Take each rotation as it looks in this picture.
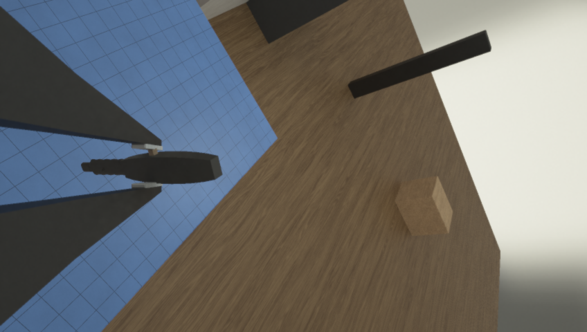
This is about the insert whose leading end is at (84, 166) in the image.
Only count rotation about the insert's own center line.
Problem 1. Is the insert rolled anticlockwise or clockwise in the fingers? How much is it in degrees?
anticlockwise, 21.4 degrees
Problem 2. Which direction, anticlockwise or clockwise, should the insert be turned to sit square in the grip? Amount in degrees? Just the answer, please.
clockwise, 21.4 degrees
